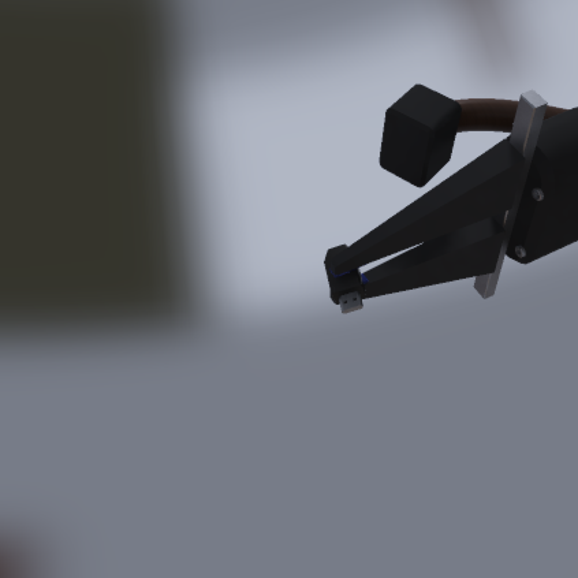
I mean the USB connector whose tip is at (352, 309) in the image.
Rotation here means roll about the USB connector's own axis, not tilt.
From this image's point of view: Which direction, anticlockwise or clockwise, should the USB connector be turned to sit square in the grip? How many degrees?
clockwise, 16°
